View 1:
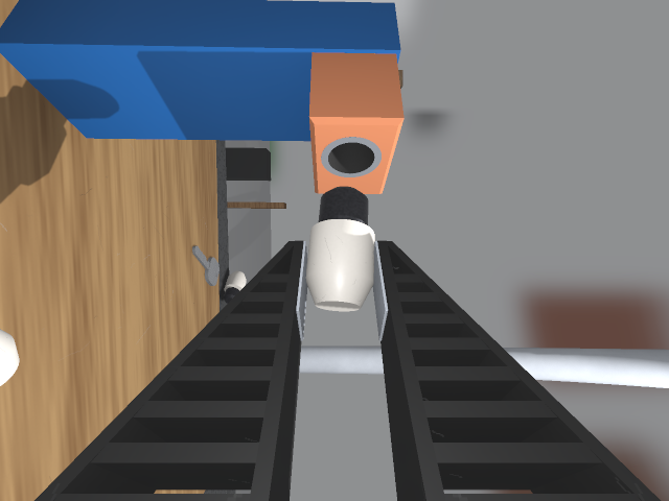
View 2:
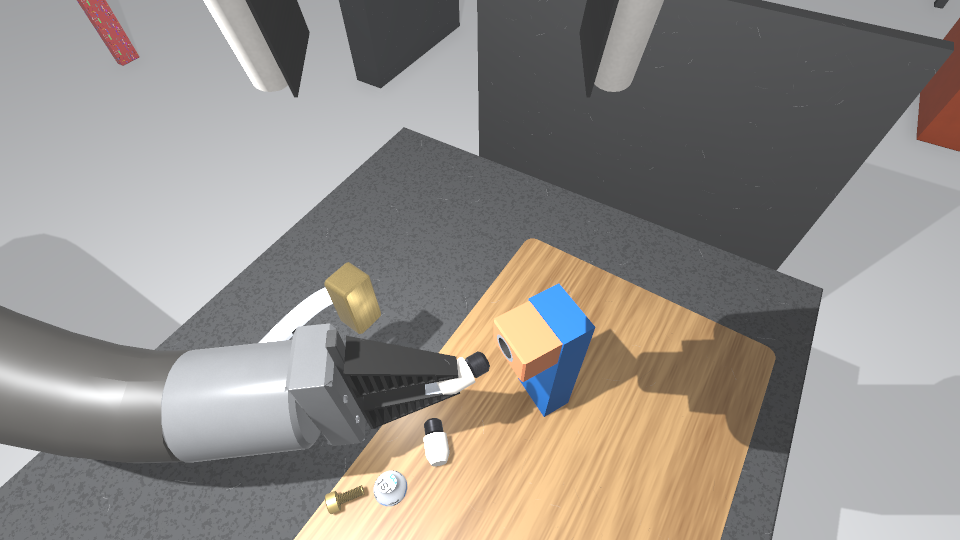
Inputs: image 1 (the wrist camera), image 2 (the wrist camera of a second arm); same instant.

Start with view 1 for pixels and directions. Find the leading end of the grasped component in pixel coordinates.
[344, 195]
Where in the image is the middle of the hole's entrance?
[351, 159]
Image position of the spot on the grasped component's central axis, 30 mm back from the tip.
[339, 284]
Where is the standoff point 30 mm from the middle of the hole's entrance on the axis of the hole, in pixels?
[353, 237]
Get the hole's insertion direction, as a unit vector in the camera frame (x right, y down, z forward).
[0.00, -0.92, 0.39]
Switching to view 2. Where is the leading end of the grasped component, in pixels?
[485, 359]
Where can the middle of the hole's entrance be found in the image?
[504, 348]
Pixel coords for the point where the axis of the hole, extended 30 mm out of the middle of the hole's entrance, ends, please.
[466, 368]
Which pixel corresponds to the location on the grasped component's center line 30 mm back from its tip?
[447, 381]
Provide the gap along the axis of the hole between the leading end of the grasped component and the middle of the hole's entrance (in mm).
15 mm
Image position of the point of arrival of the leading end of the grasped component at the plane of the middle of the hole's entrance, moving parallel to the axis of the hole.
[504, 349]
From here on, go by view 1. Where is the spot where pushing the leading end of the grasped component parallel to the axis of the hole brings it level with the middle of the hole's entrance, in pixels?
[344, 158]
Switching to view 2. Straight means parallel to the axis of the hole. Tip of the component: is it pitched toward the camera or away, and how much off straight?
Toward, 3°
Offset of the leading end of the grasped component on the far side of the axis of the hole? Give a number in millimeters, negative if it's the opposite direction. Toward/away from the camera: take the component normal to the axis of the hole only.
2
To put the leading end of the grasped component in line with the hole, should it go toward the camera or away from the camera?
toward
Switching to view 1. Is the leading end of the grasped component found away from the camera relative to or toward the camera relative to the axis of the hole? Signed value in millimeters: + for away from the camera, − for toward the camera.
0
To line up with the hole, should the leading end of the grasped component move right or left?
right
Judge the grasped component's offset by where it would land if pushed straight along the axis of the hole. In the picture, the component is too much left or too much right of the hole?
Too much left
